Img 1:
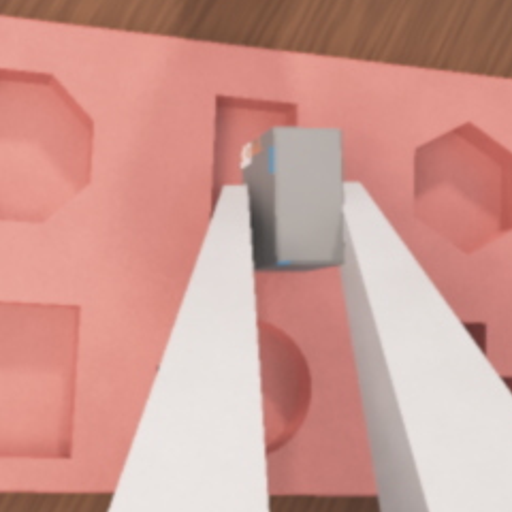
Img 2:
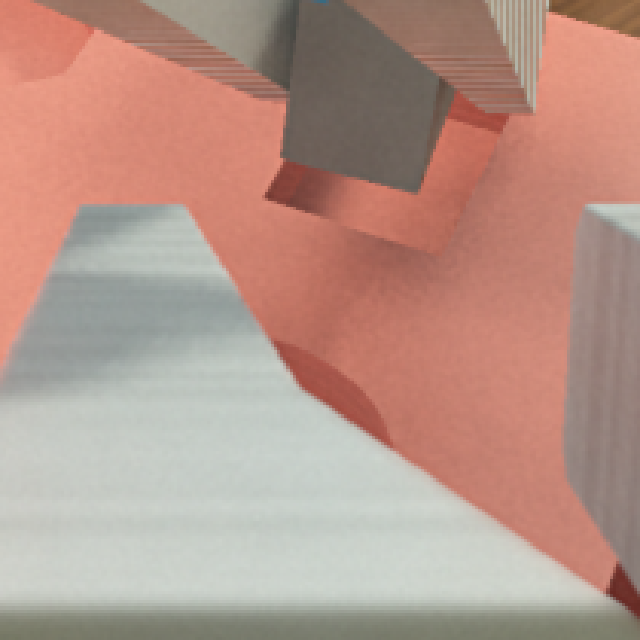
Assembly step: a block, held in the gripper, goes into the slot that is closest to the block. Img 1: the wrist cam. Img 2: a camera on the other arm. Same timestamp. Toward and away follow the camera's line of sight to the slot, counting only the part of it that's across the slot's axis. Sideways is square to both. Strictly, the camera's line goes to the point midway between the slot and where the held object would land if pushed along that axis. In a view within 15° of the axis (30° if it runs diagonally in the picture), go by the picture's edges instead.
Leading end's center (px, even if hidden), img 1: (273, 210)
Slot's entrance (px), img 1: (254, 167)
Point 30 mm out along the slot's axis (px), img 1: (294, 140)
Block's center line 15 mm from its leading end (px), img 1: (294, 201)
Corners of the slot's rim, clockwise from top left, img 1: (215, 94), (298, 103), (293, 239), (209, 233)
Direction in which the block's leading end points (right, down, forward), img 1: [-0.25, 0.10, 0.96]
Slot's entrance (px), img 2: (399, 135)
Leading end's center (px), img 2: (382, 96)
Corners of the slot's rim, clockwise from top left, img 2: (361, 25), (528, 75), (441, 257), (262, 198)
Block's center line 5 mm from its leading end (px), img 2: (387, 60)
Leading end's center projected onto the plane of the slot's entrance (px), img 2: (363, 206)
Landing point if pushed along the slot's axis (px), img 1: (253, 220)
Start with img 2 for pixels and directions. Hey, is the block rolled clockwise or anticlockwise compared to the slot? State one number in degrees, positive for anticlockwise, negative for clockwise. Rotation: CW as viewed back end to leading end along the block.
4
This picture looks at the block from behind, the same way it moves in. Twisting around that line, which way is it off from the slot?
Counterclockwise.
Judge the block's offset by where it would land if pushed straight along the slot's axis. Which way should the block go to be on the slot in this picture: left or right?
right
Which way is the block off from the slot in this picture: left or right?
left
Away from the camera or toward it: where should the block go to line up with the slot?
Away from it
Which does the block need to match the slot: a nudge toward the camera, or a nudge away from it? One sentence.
It needs a nudge away from the camera.
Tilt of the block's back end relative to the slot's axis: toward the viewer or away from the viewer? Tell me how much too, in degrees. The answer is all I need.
Toward, 1°
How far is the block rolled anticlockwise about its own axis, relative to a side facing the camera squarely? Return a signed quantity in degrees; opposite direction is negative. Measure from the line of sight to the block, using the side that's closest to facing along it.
-9
